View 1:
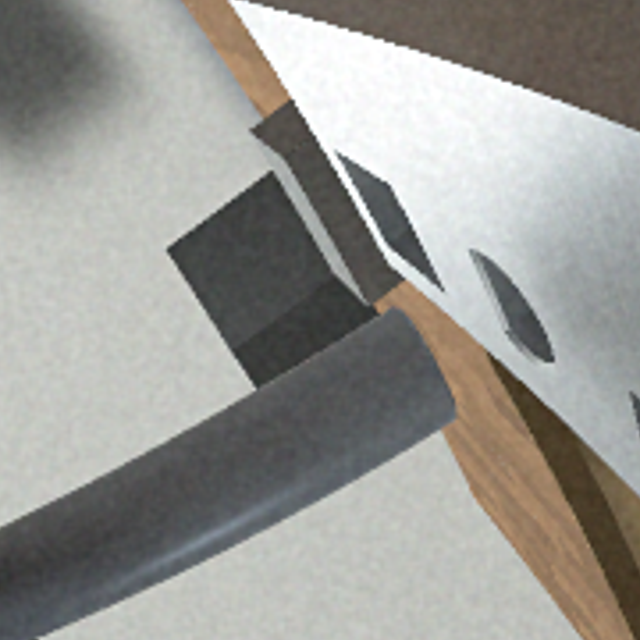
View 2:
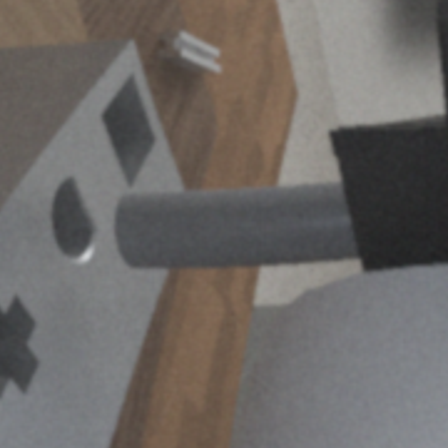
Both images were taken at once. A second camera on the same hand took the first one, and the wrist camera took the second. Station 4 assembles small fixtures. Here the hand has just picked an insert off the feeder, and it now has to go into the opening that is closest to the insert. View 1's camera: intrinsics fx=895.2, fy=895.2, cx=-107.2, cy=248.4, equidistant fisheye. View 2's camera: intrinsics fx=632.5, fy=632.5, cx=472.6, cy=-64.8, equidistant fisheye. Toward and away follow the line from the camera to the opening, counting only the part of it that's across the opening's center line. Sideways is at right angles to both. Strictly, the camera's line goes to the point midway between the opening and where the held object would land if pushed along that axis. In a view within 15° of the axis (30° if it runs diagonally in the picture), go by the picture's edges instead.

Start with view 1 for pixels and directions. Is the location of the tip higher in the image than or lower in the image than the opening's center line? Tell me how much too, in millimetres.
higher, 1 mm

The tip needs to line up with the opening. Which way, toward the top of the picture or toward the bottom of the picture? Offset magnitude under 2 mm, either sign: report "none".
none

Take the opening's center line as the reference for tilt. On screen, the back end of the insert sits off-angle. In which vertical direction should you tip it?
Down

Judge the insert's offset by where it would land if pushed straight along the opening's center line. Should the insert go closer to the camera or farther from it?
Farther

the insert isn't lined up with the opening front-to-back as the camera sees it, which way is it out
forward, toward the camera

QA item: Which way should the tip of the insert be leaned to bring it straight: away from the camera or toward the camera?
The tip should be leaned 2° away from the camera.

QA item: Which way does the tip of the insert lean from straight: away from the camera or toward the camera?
The tip leans 2° toward the camera.
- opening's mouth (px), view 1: [510, 311]
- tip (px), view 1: [427, 360]
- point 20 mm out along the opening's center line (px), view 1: [372, 417]
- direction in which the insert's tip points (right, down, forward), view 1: [0.79, -0.52, -0.32]
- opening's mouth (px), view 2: [75, 220]
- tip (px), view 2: [129, 230]
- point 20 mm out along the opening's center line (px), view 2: [166, 222]
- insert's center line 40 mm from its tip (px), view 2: [338, 221]
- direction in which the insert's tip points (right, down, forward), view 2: [-0.98, 0.09, -0.17]
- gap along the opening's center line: 11 mm
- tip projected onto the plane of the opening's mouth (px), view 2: [79, 228]
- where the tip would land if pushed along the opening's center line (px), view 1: [505, 299]

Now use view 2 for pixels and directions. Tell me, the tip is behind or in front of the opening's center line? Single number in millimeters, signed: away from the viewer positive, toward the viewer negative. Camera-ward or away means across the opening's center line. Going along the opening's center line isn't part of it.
1

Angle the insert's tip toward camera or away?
away

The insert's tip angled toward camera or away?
toward
